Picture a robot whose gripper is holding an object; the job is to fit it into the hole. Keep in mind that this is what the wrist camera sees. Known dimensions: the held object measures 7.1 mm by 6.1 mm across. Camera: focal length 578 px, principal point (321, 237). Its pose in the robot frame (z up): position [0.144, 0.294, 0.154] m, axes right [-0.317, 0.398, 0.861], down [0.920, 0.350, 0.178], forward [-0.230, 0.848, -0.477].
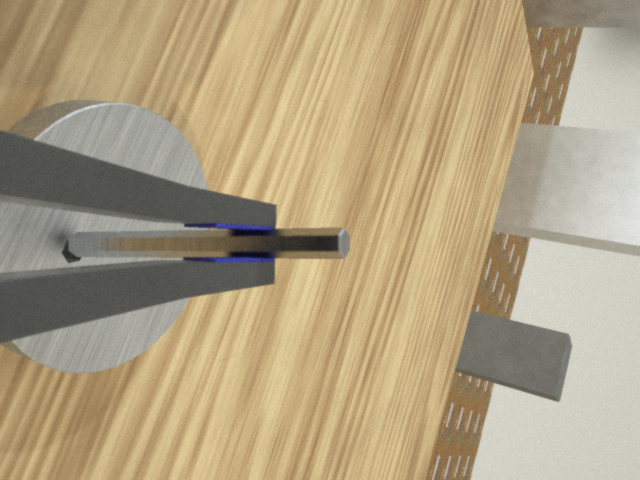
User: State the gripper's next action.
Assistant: Tilt the object's tail end 11.4° down in the image, pivoting on its tip. Roll it 20.3° clockwise, as seen from its tail end. Move the object 1.8 mm down in the image and 2.1 mm away from the camera. Then push it straight in.
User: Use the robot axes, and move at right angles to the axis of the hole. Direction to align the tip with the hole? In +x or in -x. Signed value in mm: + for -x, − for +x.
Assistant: -1.6
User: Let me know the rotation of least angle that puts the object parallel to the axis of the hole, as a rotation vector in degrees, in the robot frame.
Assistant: [0, 11, 0]
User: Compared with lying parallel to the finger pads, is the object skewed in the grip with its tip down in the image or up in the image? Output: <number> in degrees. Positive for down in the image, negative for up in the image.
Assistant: 1.5
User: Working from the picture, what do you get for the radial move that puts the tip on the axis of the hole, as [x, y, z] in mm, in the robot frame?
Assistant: [1.6, 2.3, 0.0]
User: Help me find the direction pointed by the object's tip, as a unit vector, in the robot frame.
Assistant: [0.20, 0.00, -0.98]
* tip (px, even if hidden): (76, 244)
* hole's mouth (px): (73, 250)
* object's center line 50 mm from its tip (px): (223, 243)
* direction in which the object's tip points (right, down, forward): [-0.91, 0.01, 0.42]
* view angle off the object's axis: 42.0°
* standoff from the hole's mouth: 2.8 mm
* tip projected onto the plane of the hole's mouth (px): (70, 242)
